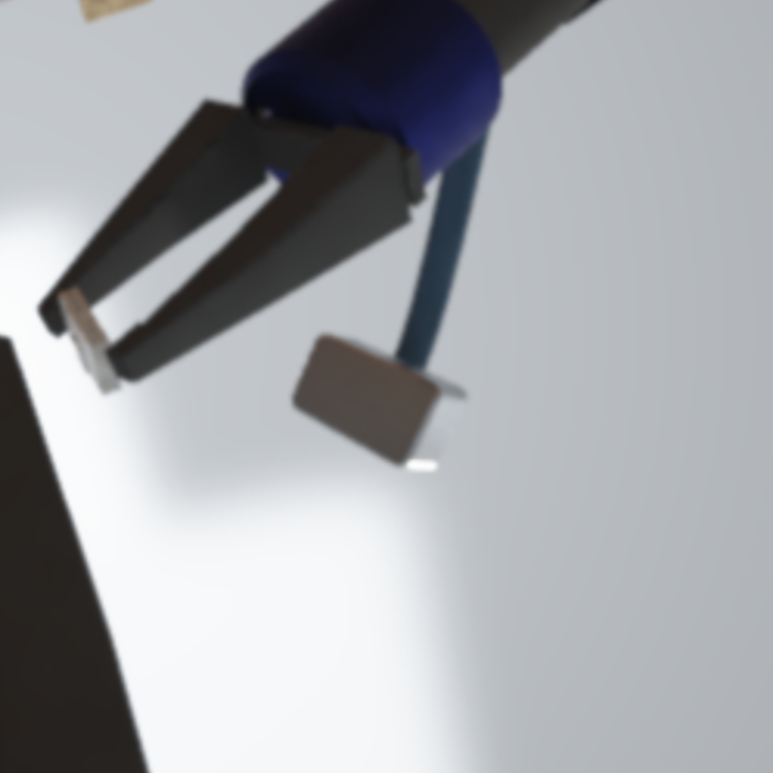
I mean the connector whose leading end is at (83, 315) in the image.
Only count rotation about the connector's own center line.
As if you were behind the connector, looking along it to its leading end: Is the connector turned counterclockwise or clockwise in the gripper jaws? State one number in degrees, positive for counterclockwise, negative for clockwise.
19.0
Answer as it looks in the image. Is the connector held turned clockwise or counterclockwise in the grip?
clockwise
